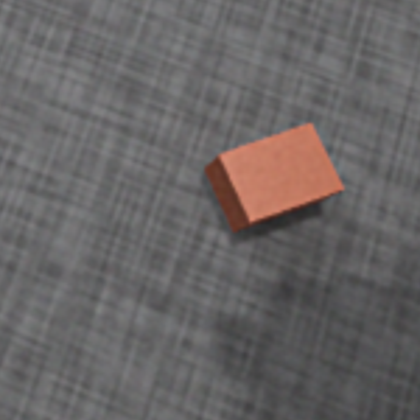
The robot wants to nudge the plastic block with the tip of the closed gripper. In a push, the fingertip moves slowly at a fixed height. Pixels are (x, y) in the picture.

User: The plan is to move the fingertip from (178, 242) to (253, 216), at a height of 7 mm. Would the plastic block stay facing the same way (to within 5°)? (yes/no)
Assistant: no
